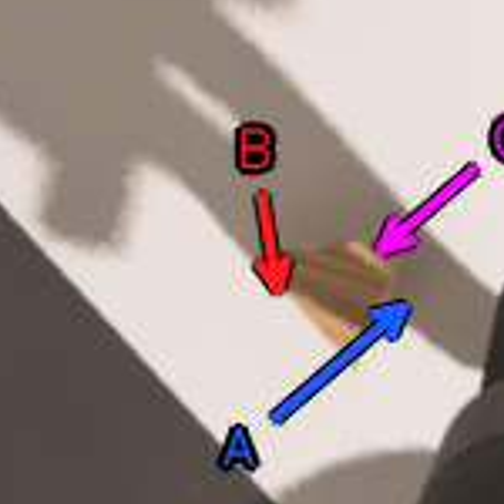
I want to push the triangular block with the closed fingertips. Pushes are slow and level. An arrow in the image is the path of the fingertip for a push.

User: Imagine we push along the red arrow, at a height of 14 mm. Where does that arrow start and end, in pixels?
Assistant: From [261, 196] to [277, 289]

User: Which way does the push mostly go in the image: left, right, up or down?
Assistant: down

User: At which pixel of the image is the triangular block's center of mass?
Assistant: [344, 283]

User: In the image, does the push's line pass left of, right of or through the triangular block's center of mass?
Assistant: Left of it

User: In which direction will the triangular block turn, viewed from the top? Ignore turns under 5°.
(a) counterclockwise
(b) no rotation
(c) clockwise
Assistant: a
